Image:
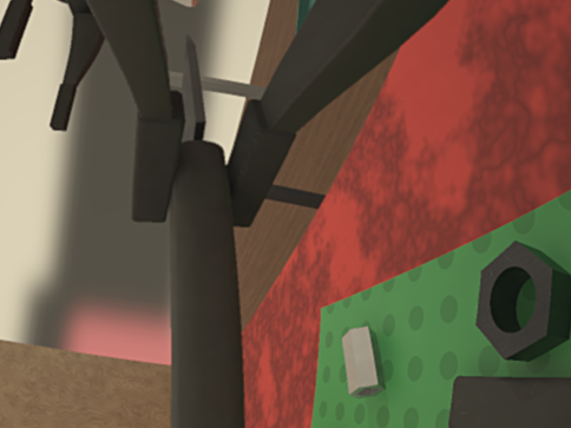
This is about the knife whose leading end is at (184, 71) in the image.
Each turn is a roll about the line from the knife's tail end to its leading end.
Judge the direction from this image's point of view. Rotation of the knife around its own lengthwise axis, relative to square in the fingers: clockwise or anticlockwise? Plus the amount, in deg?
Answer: anticlockwise, 4°
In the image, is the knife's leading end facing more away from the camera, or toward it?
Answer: away
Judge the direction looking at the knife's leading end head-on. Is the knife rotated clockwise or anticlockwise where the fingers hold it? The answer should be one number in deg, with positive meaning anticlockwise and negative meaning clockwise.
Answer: -4
